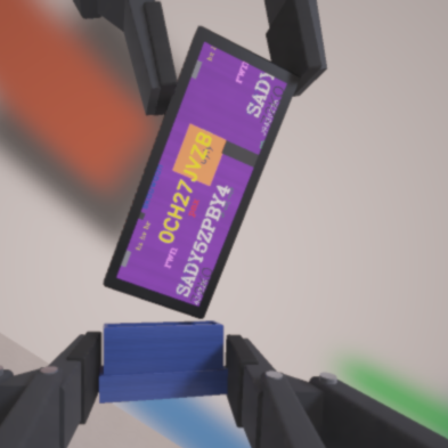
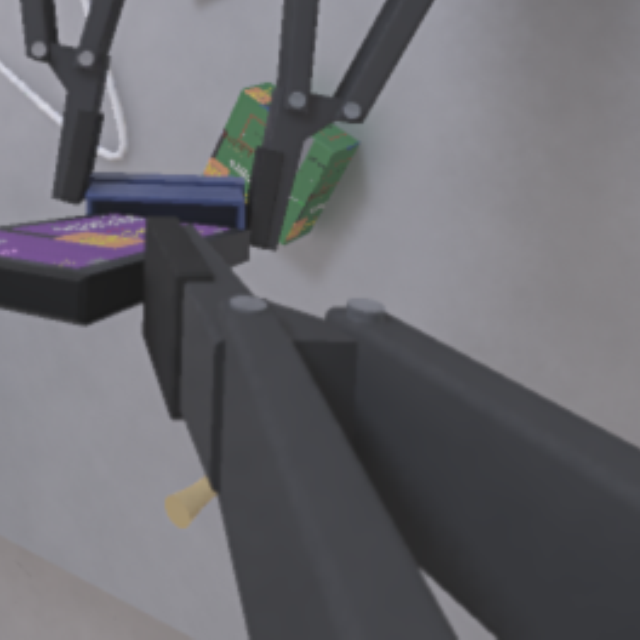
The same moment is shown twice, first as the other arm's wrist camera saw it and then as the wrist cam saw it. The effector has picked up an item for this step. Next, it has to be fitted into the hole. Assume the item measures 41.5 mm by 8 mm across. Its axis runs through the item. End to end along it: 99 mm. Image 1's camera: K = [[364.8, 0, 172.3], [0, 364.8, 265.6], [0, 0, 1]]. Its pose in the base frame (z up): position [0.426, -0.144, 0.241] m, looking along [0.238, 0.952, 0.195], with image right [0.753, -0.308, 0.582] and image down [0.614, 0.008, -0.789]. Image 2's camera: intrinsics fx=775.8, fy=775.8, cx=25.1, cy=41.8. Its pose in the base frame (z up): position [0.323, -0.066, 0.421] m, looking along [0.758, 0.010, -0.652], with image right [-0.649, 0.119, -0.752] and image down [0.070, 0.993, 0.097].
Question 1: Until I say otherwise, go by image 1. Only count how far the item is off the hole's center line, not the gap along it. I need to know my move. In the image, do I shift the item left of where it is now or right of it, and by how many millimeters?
Right of it, 4.0 mm

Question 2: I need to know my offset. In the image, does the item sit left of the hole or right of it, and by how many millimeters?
Left of it, 4.0 mm

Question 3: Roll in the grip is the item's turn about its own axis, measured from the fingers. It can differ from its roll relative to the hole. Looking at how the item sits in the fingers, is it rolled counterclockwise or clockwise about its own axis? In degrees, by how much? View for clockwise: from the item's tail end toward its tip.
3.5° clockwise

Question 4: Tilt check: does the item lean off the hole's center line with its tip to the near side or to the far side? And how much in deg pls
6.7° to the far side
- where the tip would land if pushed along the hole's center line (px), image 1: (152, 323)
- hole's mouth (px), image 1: (163, 323)
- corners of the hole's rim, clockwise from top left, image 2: (91, 199), (238, 205), (238, 235), (91, 228)
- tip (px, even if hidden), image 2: (176, 234)
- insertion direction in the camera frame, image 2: [0.20, -0.03, 0.98]

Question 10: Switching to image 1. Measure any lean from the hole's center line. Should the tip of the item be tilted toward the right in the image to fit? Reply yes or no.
yes
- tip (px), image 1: (152, 301)

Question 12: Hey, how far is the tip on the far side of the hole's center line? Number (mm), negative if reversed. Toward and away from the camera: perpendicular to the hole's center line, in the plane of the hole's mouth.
2.0

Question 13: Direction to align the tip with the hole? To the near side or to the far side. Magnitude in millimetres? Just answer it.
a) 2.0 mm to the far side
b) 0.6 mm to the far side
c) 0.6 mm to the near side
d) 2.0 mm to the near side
d
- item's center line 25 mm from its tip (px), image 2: (141, 242)
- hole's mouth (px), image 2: (163, 217)
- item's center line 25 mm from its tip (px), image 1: (175, 242)
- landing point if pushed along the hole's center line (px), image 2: (176, 226)
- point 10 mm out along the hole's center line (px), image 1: (163, 297)
